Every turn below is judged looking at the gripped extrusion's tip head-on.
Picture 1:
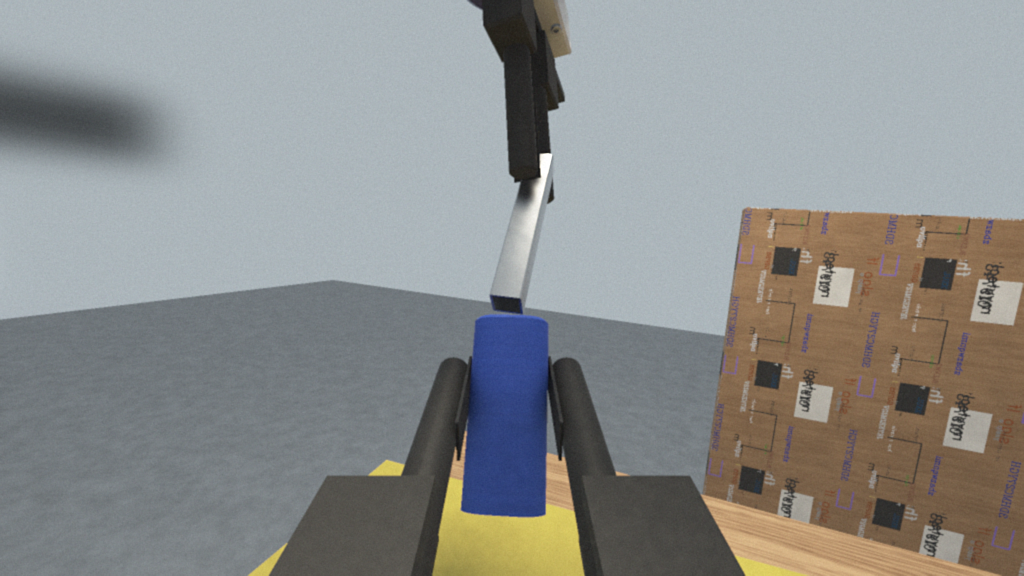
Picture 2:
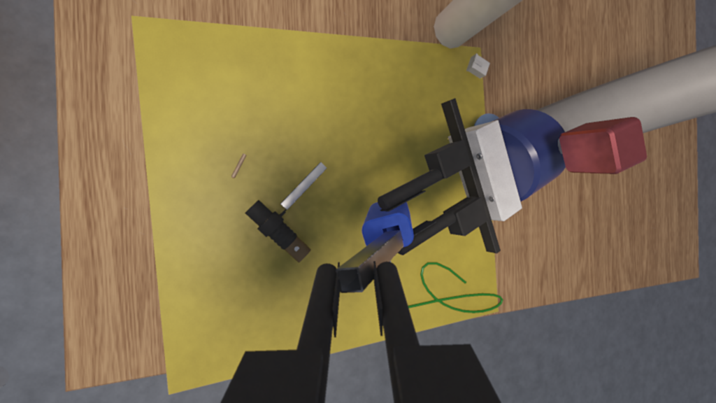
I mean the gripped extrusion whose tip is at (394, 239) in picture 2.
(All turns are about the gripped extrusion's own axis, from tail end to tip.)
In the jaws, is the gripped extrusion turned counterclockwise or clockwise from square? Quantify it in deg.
clockwise, 11 degrees
